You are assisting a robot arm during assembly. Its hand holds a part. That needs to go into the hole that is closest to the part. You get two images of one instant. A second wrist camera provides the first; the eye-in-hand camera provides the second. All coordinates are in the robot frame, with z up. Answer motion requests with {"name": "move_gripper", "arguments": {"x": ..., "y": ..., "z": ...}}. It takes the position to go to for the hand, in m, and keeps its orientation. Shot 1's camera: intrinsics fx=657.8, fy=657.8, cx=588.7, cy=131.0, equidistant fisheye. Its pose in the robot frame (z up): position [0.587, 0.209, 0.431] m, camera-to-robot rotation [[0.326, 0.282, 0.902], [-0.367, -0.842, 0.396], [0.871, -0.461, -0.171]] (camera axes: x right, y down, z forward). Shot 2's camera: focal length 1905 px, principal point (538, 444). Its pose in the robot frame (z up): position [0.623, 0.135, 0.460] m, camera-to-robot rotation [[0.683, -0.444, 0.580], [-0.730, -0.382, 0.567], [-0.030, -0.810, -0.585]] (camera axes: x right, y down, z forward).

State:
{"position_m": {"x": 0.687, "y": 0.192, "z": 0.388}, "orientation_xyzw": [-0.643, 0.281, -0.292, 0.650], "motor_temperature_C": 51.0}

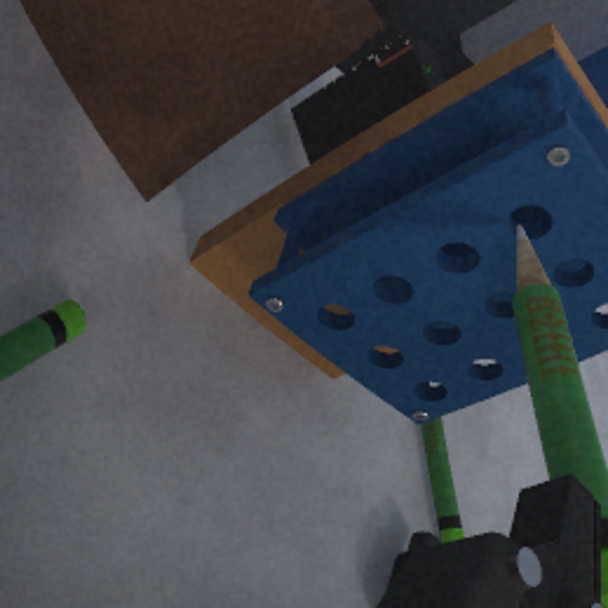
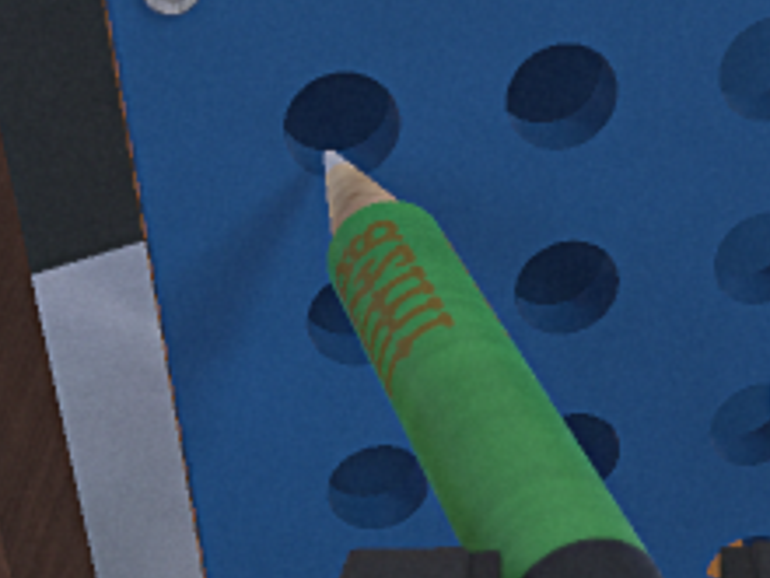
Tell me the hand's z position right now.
0.388
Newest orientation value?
[-0.643, 0.281, -0.292, 0.650]
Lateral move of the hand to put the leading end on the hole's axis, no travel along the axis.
{"name": "move_gripper", "arguments": {"x": 0.688, "y": 0.191, "z": 0.390}}
